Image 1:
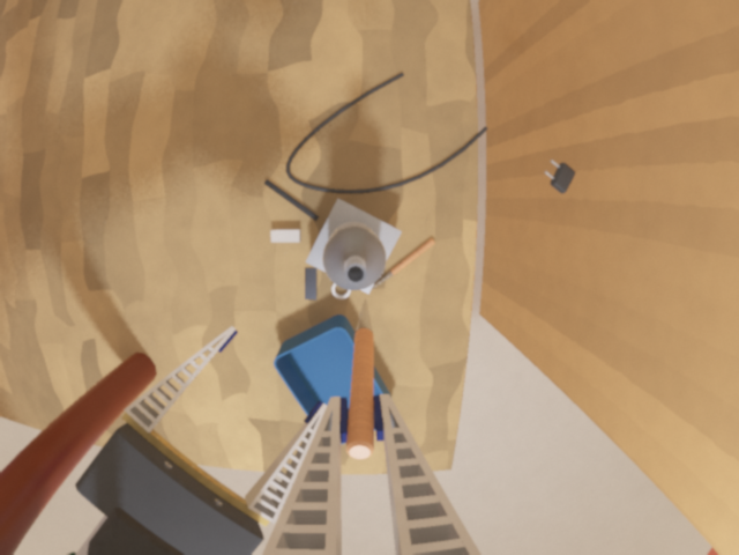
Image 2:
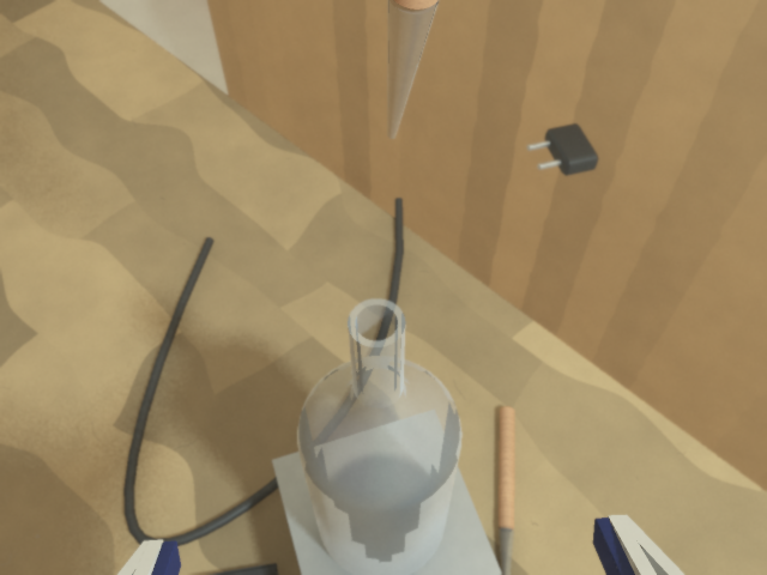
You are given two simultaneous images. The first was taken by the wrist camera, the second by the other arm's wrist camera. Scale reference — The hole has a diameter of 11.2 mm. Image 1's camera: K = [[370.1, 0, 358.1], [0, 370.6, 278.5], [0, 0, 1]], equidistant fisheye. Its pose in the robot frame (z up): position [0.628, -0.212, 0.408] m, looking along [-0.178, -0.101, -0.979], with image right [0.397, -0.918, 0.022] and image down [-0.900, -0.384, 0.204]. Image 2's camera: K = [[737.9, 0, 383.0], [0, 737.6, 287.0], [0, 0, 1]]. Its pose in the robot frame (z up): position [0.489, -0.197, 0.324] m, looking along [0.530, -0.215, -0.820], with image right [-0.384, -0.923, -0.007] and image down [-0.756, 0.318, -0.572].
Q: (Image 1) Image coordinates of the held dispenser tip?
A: (365, 300)
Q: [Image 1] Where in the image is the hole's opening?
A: (355, 274)
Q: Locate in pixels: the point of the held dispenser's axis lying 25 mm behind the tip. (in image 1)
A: (364, 324)
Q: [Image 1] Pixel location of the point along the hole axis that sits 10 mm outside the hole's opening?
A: (355, 277)
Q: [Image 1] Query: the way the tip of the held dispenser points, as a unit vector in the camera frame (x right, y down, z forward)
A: [0.03, -0.38, 0.93]
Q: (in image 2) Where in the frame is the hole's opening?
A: (376, 322)
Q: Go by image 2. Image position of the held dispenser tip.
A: (391, 135)
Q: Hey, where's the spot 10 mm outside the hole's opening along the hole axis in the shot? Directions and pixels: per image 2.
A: (376, 301)
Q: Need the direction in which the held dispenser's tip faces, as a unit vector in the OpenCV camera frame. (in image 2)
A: [-0.09, 0.43, 0.90]
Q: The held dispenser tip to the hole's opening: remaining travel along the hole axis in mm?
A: 64.2 mm
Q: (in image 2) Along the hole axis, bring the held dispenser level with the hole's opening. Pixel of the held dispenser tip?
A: (390, 315)
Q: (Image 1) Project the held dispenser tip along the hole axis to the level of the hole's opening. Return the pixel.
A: (361, 276)
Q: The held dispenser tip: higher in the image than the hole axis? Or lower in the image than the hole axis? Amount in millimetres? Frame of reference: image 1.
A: 1.3 mm lower
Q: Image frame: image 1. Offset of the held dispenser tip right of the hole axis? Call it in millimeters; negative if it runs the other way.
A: +4.1
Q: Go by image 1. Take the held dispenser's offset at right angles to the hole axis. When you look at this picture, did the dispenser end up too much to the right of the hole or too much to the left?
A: right
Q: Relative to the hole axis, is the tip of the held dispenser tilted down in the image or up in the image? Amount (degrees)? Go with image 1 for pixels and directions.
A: 10° up
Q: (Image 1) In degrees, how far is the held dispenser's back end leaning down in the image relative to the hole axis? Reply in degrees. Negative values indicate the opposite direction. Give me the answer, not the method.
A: +10
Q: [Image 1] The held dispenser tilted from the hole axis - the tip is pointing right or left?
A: Right
